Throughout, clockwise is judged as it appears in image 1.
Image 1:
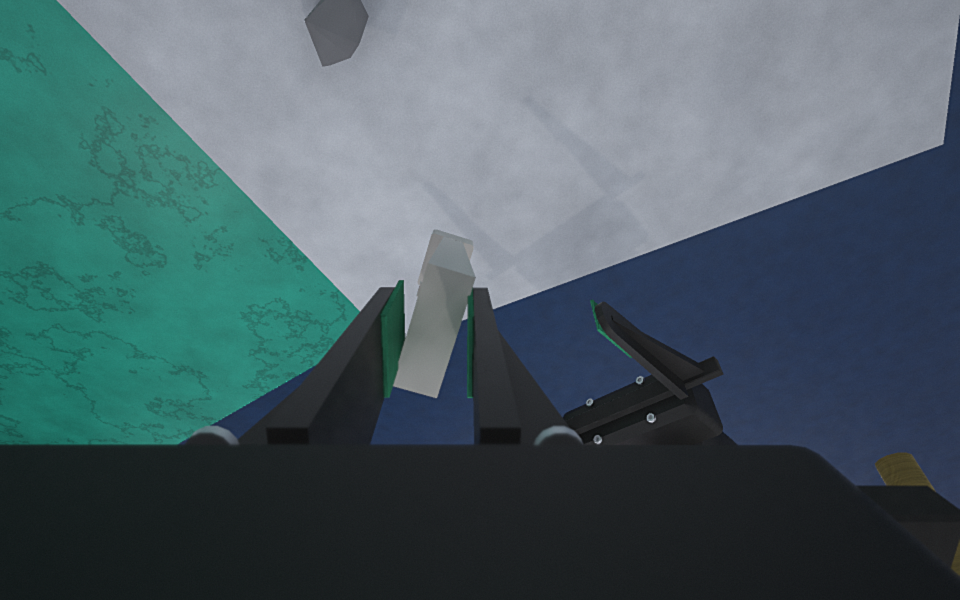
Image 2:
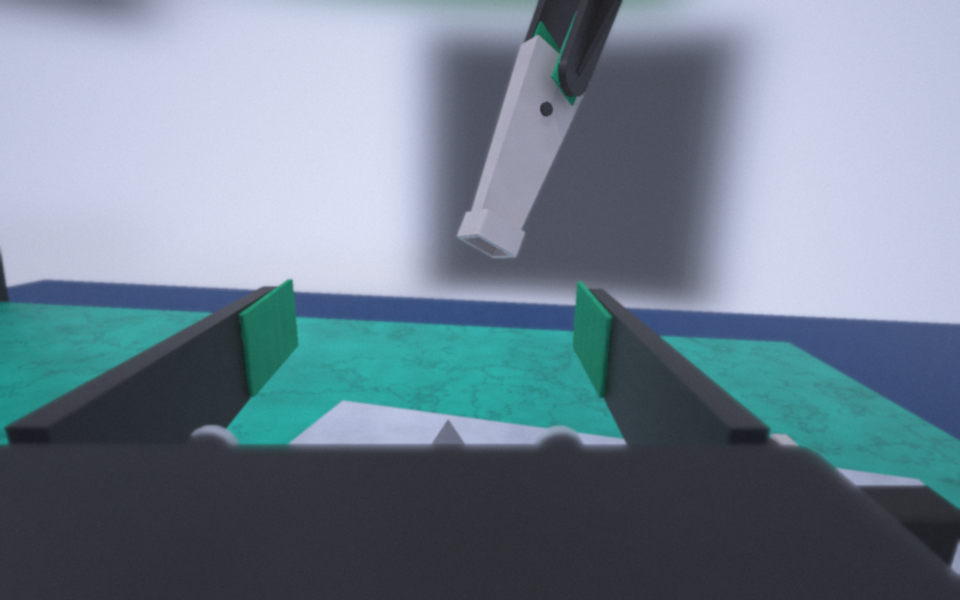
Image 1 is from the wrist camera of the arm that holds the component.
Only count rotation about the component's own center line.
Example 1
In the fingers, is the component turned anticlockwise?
no

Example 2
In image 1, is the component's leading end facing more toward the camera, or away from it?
away
